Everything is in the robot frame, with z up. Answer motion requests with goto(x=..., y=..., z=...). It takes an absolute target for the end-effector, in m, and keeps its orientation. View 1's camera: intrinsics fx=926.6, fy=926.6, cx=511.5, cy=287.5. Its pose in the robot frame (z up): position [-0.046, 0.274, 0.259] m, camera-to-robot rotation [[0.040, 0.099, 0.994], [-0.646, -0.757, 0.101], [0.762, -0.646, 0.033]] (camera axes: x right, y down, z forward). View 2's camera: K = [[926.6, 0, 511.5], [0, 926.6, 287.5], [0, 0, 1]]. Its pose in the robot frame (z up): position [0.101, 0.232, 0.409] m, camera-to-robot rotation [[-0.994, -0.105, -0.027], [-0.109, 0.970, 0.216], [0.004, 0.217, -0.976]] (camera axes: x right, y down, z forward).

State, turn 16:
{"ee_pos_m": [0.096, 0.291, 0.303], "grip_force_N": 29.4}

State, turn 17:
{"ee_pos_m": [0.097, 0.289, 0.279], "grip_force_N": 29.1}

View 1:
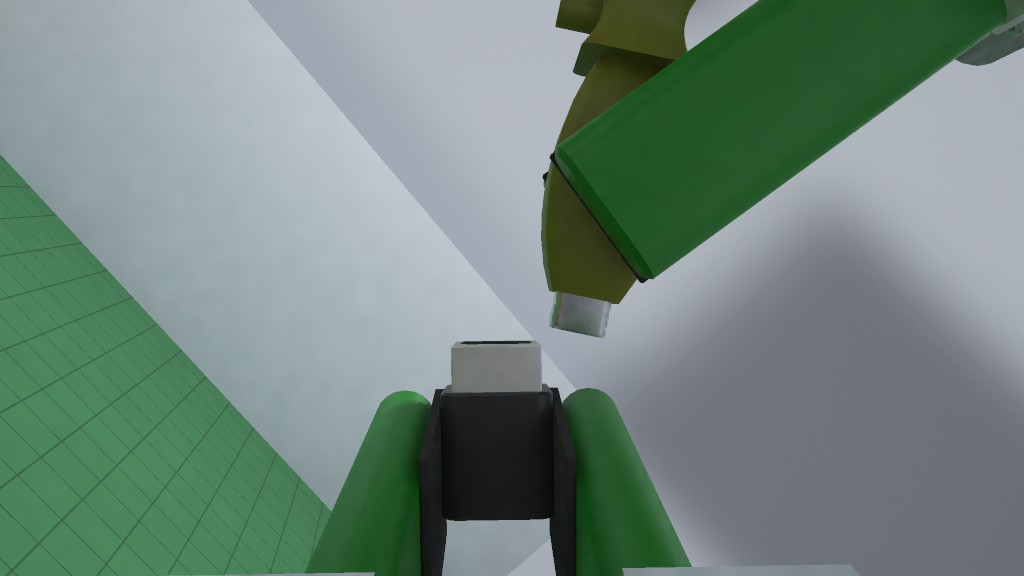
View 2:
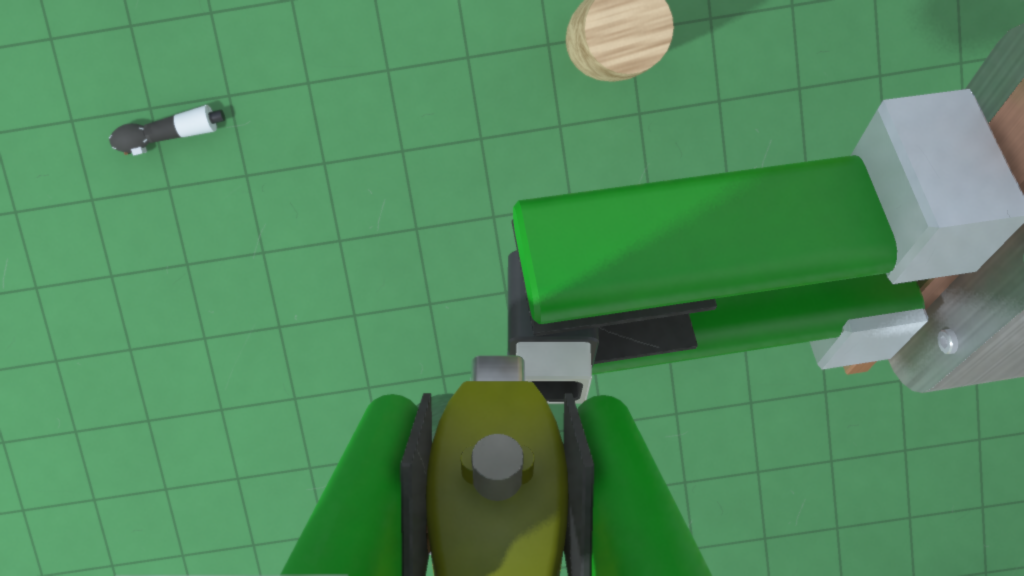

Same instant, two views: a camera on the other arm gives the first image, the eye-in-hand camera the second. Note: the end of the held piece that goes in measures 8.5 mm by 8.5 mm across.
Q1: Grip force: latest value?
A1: 29.1 N

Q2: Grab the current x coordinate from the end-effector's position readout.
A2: 0.097 m

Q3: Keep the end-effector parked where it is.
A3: goto(x=0.097, y=0.289, z=0.279)
